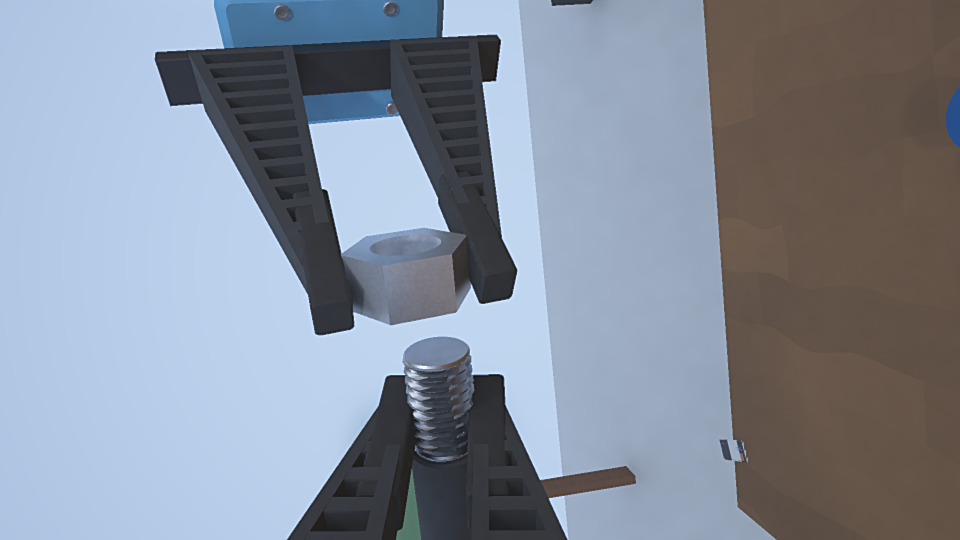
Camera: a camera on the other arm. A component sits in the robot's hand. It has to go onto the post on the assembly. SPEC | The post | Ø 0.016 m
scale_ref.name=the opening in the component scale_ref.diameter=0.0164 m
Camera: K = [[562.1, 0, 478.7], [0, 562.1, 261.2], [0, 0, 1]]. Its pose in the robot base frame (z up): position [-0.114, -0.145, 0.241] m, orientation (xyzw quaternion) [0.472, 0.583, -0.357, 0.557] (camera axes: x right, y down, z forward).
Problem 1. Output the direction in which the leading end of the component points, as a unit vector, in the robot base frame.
[1.00, 0.00, 0.00]
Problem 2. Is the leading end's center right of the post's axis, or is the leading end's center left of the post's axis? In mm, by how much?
Left, 4.3 mm
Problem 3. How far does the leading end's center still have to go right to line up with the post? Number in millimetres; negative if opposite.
4.3
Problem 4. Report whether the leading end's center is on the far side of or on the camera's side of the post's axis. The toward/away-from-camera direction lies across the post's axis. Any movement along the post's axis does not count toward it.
Far side
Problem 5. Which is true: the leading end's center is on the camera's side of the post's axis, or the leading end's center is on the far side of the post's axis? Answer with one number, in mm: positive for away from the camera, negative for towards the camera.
8.7
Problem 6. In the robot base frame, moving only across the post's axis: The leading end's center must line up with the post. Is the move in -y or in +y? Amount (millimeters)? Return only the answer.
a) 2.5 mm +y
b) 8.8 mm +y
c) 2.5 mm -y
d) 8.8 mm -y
b
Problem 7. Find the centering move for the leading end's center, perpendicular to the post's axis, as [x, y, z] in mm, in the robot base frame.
[0.0, 8.8, -4.2]
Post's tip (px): (436, 350)
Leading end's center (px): (411, 299)
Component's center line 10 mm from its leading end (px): (407, 259)
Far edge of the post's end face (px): (434, 337)
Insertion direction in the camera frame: [0.07, 0.95, 0.31]
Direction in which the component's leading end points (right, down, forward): [0.07, 0.95, 0.31]
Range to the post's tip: 13.0 cm
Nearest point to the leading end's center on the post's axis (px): (432, 311)
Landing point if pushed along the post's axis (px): (416, 336)
